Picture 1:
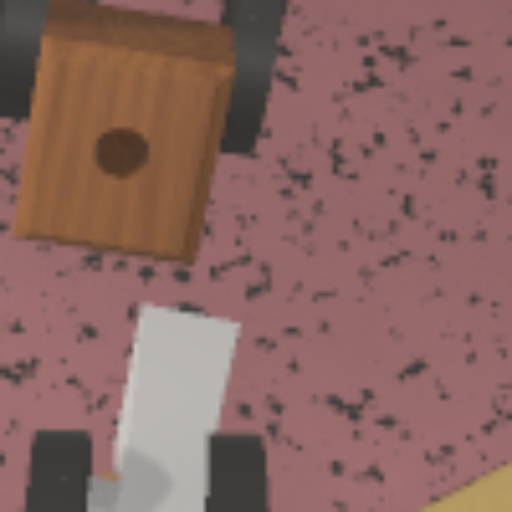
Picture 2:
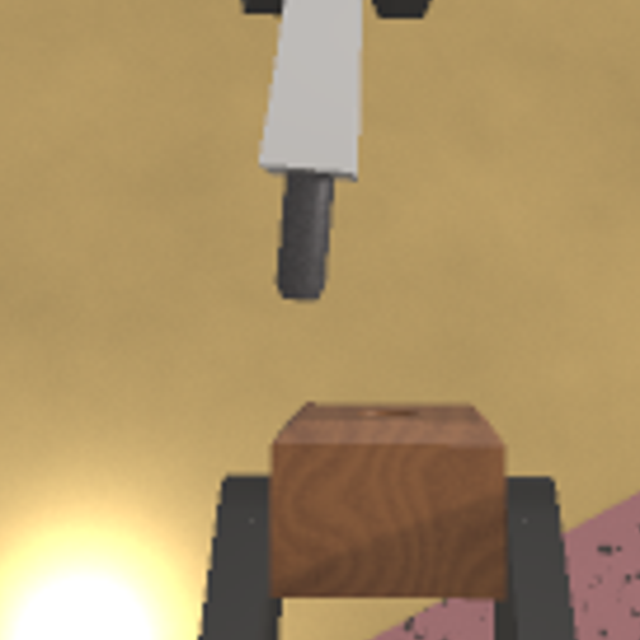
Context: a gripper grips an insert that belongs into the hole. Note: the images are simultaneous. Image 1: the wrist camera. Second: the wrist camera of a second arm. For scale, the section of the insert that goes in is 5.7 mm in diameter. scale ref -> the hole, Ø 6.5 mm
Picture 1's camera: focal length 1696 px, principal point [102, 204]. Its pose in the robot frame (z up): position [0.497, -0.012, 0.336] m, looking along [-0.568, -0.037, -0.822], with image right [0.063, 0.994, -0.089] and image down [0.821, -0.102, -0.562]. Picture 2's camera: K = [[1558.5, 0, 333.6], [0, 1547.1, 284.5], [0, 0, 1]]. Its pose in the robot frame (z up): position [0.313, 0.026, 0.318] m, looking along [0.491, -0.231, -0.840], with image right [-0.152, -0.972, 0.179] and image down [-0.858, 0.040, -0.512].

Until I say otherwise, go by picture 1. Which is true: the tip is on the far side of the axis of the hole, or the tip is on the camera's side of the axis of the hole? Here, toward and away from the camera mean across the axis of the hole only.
far side
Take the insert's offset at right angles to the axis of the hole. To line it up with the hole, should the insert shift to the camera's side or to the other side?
the camera's side
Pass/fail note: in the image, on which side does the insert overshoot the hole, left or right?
Right
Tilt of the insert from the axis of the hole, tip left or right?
right
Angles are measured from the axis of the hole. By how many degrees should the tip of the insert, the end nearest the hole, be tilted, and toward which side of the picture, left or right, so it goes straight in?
5° to the left
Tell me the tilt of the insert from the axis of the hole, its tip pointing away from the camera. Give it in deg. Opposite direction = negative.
1
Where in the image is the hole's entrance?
[121, 153]
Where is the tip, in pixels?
[186, 318]
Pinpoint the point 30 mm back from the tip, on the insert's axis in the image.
[165, 458]
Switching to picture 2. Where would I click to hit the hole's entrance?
[388, 412]
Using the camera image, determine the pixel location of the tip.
[299, 300]
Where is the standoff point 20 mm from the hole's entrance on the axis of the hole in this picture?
[389, 221]
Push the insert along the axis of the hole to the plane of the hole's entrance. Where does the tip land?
[298, 401]
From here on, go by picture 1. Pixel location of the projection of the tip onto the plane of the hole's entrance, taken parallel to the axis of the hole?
[185, 272]
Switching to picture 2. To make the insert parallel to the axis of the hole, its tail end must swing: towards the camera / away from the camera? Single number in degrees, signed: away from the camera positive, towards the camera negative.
0
